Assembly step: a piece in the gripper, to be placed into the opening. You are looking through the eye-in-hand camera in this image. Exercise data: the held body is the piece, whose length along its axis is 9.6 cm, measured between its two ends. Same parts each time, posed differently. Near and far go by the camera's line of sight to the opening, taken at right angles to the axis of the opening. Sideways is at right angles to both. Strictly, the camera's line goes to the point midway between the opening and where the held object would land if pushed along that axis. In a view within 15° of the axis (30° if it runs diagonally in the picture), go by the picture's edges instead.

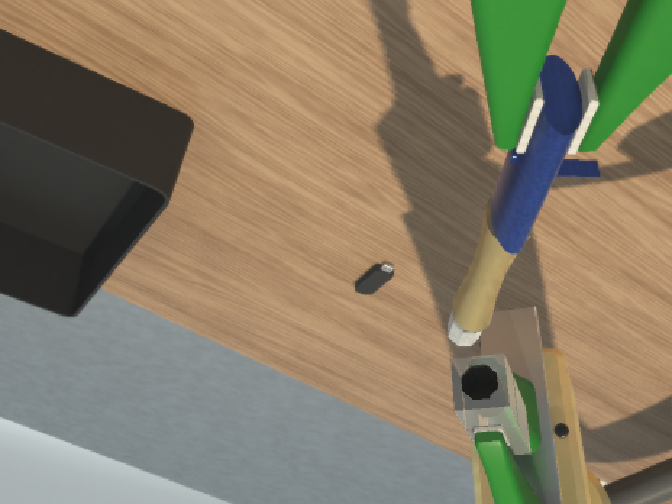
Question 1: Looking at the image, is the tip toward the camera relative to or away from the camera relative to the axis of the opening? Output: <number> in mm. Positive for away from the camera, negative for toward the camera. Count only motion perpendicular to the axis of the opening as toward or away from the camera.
+12

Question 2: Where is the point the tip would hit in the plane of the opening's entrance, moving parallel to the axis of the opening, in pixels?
(466,340)

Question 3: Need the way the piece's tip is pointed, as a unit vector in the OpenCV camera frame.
[-0.01, 0.55, 0.83]

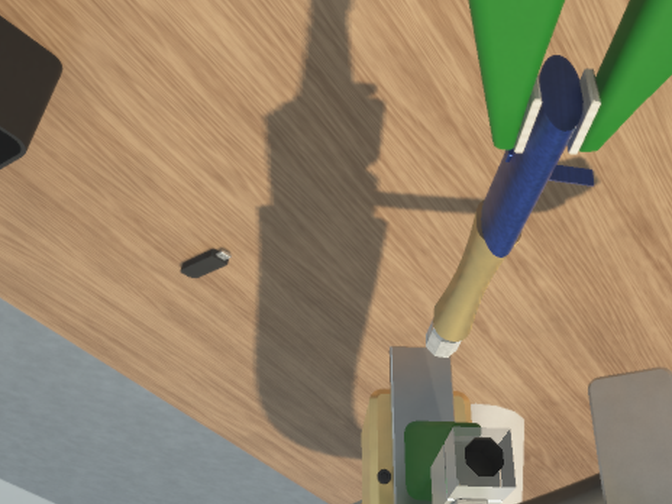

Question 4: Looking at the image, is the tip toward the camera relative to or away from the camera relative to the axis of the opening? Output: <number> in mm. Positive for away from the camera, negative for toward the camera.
+20

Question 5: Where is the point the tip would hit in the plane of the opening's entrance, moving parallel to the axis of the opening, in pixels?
(440,344)

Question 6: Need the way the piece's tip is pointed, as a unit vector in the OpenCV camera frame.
[-0.08, 0.58, 0.81]

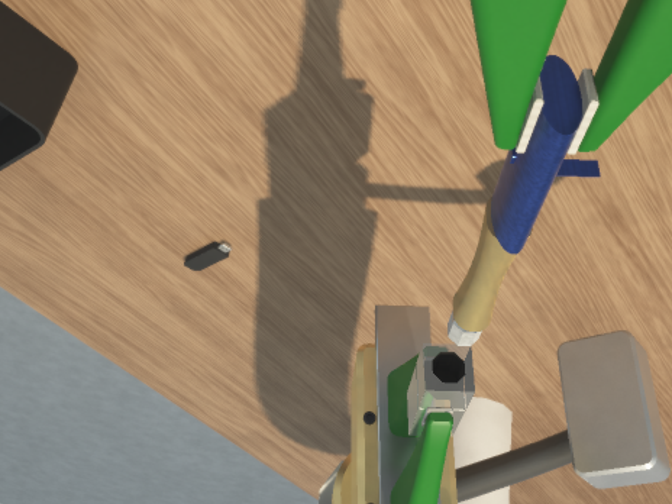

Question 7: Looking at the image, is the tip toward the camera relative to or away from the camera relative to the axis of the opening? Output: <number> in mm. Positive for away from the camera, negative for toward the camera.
0

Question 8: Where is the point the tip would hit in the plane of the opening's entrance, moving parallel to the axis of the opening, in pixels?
(448,367)

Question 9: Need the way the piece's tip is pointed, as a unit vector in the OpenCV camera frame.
[-0.01, 0.55, 0.83]

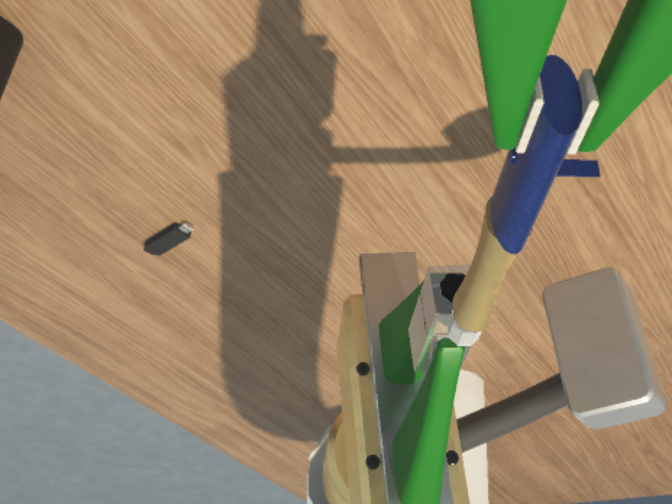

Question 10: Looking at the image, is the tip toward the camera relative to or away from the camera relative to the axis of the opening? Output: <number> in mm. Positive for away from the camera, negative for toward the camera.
-11

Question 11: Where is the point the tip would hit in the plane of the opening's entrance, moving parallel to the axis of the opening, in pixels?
(462,332)

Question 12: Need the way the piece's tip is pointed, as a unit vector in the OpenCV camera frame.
[-0.01, 0.55, 0.83]
